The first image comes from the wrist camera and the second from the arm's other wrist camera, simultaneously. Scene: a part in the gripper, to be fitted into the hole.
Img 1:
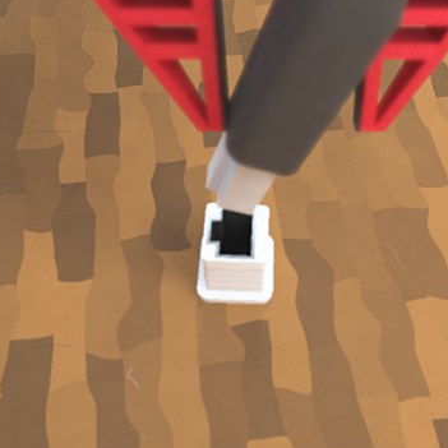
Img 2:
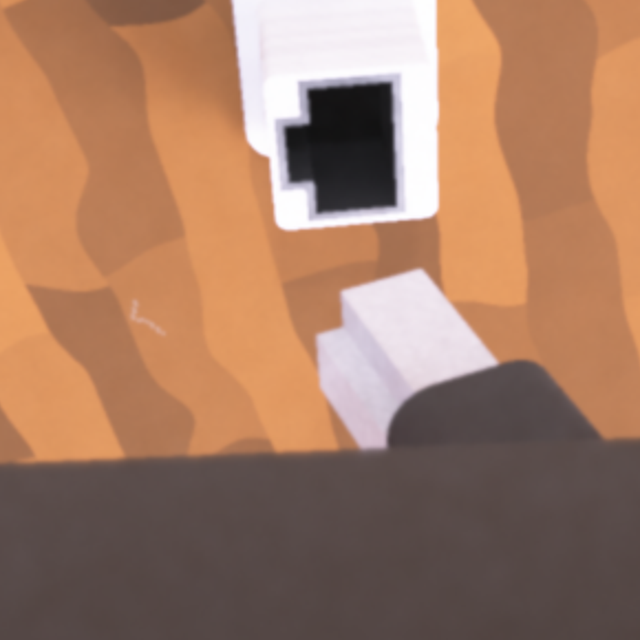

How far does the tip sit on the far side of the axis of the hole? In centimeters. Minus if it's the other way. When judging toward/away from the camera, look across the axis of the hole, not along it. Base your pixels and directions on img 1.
-0.4
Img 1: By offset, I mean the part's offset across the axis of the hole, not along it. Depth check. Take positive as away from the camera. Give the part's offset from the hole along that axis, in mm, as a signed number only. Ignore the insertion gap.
-4
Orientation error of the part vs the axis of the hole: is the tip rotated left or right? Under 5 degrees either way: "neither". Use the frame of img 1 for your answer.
left
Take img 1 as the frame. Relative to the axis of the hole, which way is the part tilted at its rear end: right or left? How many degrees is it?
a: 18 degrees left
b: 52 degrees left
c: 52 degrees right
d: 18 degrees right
d
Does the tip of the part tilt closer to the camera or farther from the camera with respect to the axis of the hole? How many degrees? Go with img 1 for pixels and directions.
farther, 1 degree
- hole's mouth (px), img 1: [236, 231]
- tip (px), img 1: [235, 185]
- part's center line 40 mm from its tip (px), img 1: [330, 14]
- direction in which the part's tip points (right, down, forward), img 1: [-0.38, 0.47, 0.80]
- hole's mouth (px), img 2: [353, 149]
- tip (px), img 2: [383, 340]
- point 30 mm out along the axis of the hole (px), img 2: [389, 357]
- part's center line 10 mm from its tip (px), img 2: [437, 414]
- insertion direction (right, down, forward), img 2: [-0.10, -0.65, 0.75]
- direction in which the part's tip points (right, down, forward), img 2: [-0.40, -0.60, 0.69]
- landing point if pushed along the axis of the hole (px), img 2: [356, 186]
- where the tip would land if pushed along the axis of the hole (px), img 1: [235, 246]
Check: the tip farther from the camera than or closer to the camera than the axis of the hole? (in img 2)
farther
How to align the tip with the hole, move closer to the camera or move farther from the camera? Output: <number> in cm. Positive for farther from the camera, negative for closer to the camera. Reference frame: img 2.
-0.4
